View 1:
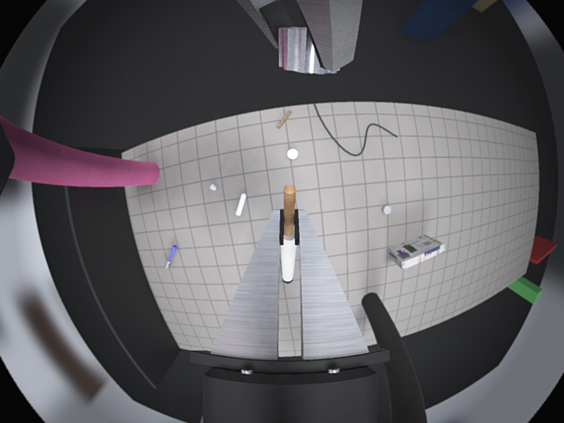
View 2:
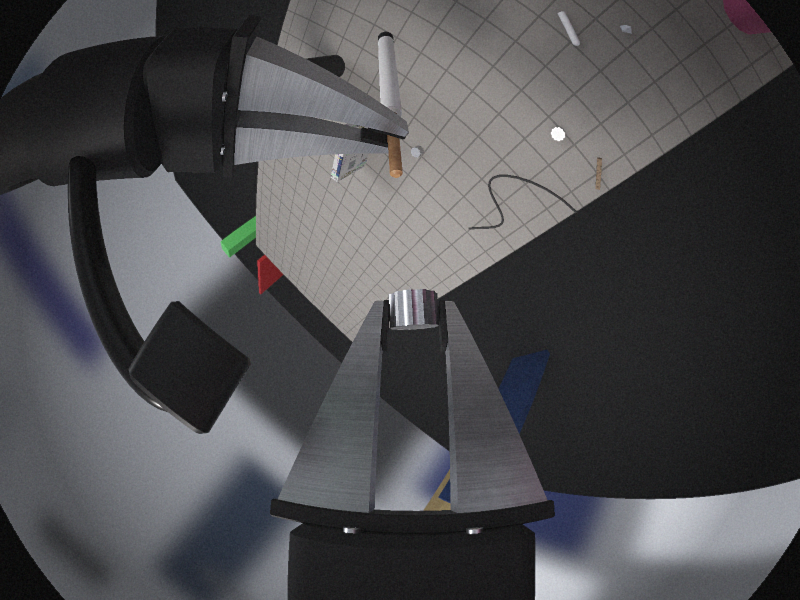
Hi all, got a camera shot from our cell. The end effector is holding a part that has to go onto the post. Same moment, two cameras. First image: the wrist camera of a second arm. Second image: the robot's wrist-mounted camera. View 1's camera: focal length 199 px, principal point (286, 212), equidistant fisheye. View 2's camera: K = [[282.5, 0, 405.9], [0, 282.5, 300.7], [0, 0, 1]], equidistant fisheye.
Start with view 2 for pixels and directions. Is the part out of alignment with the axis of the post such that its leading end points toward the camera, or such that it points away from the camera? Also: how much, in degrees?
0°
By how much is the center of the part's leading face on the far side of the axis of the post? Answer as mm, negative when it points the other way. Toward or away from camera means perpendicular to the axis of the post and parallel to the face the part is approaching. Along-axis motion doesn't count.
9.3
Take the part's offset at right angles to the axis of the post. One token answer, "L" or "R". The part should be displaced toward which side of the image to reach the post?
L
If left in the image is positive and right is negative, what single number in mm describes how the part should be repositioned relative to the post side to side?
+2.9 mm
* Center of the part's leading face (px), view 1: (309, 66)
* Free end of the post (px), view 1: (289, 187)
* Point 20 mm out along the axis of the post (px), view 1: (290, 155)
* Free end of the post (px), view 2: (396, 175)
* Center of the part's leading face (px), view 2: (412, 294)
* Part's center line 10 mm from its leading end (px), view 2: (414, 317)
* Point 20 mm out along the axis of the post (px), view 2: (399, 210)
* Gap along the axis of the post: 56.9 mm
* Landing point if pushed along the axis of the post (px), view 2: (403, 185)
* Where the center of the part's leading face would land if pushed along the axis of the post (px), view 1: (301, 177)
